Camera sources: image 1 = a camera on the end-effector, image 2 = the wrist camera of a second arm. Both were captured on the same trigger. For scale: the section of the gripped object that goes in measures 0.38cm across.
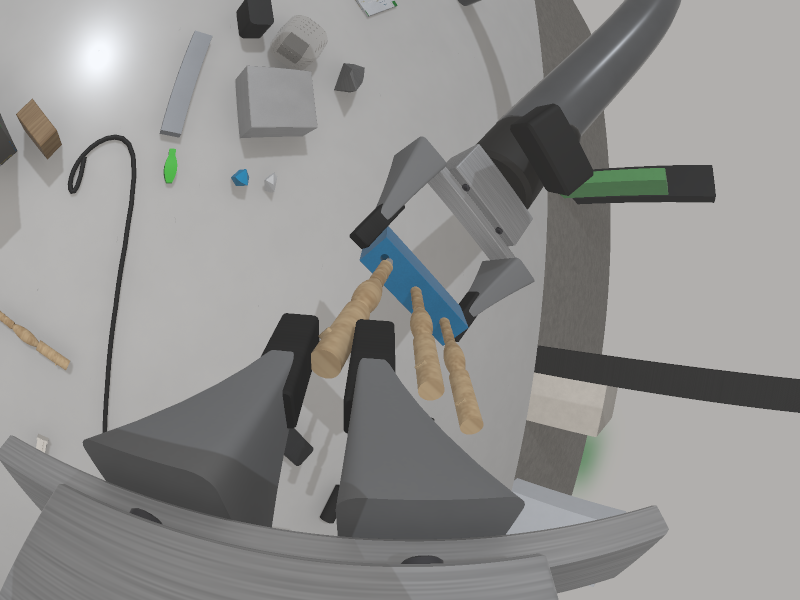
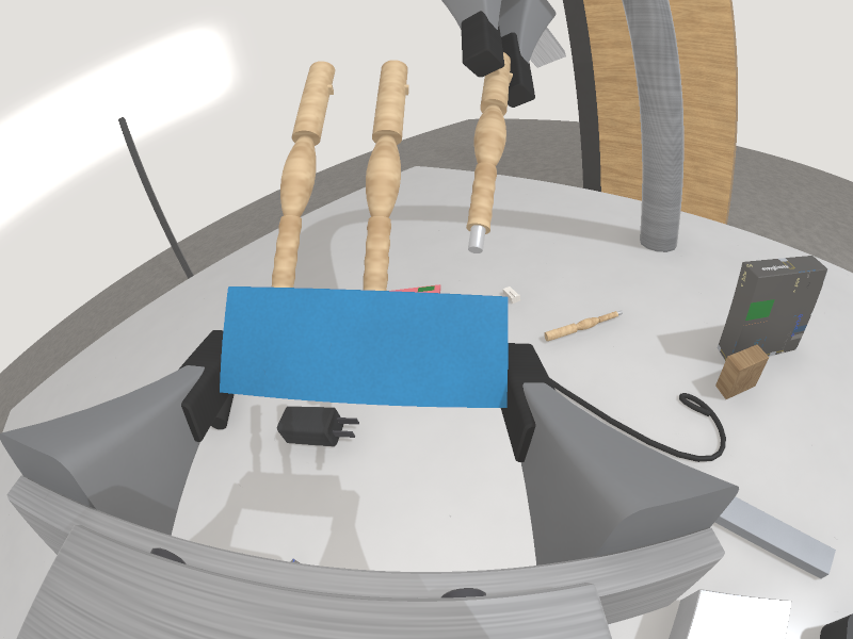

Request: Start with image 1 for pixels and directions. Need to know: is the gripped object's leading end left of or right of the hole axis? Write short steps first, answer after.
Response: Leading end at [389, 262], hole at [384, 258]
Gap along the axis ≈ 12.1 mm
Pushed straight in, it lands at [389, 253]
Its miss has a component of 4.4 px right
Scale that way ≈ 2.09 px/mm
Offset = 4.4 / 2.09 = 2.1 mm
Answer: right
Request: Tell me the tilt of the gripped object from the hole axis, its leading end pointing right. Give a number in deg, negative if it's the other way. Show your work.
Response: Leading end at [389, 262]
50 mm back along its center line: [358, 309]
If it were straight, that would be at [388, 315]
The difference has a component of 30.2 px left
At about 3.14 px/mm, that's 30.2 / 3.14 = 9.6 mm
Its back end leans asin(9.6 / 50) = 11° that way, so its leading end points right
Answer: +11
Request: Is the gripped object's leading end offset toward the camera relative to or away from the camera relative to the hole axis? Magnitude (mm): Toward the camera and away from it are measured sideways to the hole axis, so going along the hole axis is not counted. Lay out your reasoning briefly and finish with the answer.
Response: Image 1: leading end at [389, 262], hole at [384, 258]
Image 2: leading end at [475, 250], hole at [471, 301]
Let g be the gap along the axis, d the offset away from image 1's camera, and s the offset to the right in image 1
s ≈ 2.1 mm
In image 1 it looks 1.6 mm out along the axis: 0.33 g + 0.94 d - 0.02 s = 1.6
In image 2 it looks 12.5 mm out along the axis: 0.98 g - 0.11 d + 0.16 s = 12.5
Solving: g = 12.1 mm, d = -2.5 mm
Answer: toward, 2.5 mm
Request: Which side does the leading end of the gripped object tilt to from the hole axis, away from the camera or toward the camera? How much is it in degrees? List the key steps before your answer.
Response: Leading end at [389, 262]
50 mm back along its center line: [358, 309]
If it were straight, that would be at [388, 315]
The difference has a component of 3.6 px toward the camera
At about 2.77 px/mm, that's 3.6 / 2.77 = 1.3 mm
Its back end leans asin(1.3 / 50) = 1° that way, so its leading end points away from the camera
Answer: away, 1°
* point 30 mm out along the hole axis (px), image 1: [383, 283]
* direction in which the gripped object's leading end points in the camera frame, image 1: [0.17, -0.40, 0.90]
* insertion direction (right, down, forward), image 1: [-0.03, -0.44, 0.90]
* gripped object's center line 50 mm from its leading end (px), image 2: [493, 113]
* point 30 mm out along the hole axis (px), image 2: [471, 191]
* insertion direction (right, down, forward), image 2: [-0.03, 0.99, -0.15]
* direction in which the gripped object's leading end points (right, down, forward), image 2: [-0.18, 0.95, -0.27]
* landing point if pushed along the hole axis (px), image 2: [475, 298]
